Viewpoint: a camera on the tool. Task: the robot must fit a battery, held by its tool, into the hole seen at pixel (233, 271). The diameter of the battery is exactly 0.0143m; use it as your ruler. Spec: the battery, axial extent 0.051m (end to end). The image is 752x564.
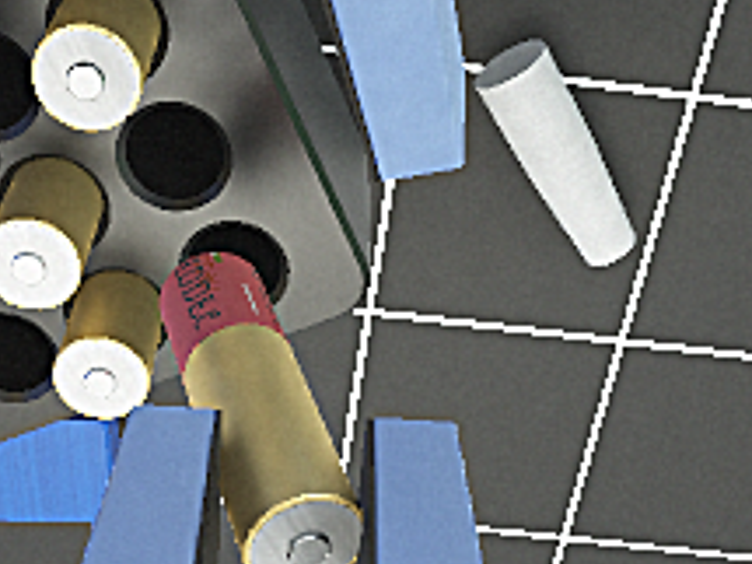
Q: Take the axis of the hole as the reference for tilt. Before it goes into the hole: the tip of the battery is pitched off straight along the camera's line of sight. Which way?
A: Toward the lens
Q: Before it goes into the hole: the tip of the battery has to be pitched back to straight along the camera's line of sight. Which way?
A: Away from the lens
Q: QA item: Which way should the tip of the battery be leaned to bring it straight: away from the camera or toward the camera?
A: The tip should be leaned 2° away from the camera.
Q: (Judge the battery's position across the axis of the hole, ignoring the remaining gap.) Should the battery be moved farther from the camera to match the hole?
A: Yes
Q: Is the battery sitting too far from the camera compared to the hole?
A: No
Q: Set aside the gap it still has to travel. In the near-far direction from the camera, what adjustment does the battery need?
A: Move it farther from the camera.
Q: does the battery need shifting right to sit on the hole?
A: yes
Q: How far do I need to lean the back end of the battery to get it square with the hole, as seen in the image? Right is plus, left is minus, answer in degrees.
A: -17°
